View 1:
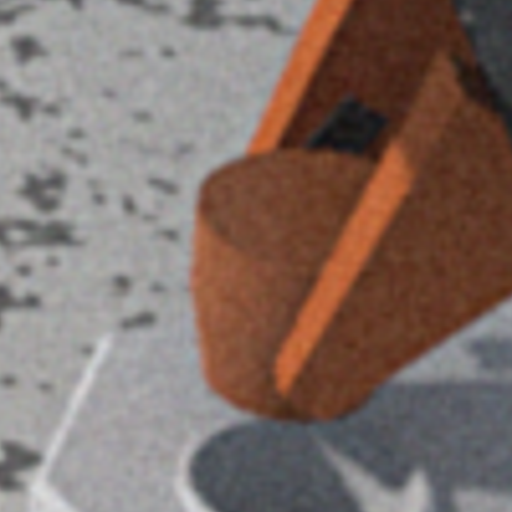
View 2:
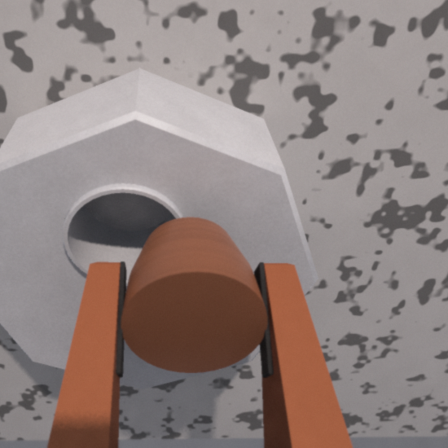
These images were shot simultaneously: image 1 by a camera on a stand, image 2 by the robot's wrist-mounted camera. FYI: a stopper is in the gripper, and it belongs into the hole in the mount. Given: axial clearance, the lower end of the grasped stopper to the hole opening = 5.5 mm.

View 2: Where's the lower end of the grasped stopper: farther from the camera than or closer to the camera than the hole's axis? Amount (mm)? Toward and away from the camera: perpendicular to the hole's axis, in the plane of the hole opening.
0.4 mm closer
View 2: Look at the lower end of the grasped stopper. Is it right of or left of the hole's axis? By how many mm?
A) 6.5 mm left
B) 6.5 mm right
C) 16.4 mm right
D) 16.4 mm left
C
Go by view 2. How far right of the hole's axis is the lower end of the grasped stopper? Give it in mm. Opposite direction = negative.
16.4
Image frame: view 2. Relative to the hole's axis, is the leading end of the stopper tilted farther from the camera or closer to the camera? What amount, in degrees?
0.0°
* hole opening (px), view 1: x=306, y=481
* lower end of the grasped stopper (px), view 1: x=288, y=375
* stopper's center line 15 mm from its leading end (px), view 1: x=306, y=274
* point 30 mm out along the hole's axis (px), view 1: x=345, y=277
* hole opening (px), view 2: x=125, y=240
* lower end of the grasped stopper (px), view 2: x=188, y=253
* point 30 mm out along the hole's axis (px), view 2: x=116, y=329
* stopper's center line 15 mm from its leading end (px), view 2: x=191, y=296
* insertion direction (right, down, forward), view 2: [0.00, -0.56, 0.83]
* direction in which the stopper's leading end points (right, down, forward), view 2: [0.00, -0.56, 0.83]
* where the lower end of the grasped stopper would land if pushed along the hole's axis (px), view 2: x=187, y=240
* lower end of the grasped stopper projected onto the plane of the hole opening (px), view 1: x=281, y=411
